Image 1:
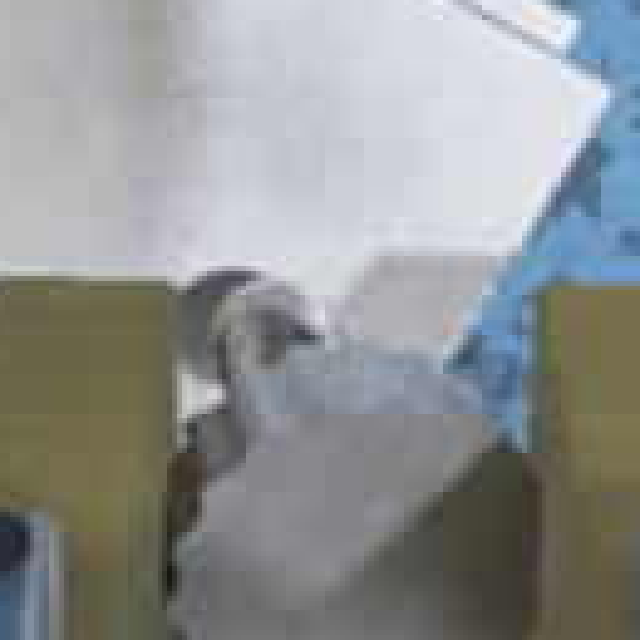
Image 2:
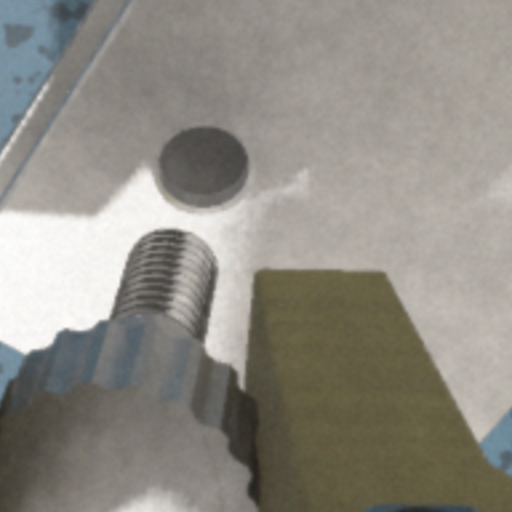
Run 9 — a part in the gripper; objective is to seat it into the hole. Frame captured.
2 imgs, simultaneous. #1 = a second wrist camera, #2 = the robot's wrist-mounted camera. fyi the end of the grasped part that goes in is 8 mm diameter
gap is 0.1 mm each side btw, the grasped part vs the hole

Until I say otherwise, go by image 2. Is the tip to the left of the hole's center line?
yes
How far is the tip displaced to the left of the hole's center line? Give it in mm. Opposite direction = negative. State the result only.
3
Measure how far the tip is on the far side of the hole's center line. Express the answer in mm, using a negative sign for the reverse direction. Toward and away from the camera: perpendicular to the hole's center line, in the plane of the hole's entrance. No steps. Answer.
4
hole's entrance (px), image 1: [230, 331]
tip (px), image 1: [273, 335]
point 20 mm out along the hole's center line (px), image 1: [230, 475]
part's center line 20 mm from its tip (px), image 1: [328, 482]
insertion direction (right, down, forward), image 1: [-0.09, -0.31, 0.95]
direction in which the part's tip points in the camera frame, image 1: [-0.22, -0.29, 0.93]
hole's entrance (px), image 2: [203, 170]
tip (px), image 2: [172, 265]
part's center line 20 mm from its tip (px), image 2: [138, 404]
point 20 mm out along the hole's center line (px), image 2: [208, 285]
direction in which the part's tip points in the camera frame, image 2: [0.19, -0.46, 0.87]
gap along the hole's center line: 10 mm
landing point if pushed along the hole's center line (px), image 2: [172, 209]
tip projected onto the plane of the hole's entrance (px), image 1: [270, 271]
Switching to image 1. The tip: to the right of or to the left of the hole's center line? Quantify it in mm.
3 mm right
